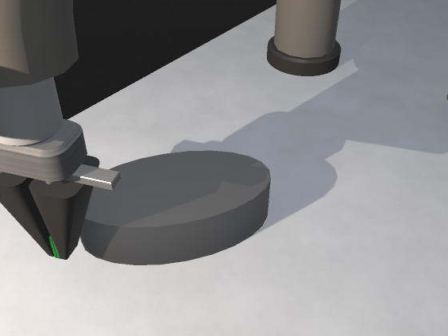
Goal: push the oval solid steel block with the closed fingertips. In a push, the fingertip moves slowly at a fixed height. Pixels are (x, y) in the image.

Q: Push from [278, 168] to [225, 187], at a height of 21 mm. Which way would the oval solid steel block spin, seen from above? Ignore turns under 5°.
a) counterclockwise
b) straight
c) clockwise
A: b
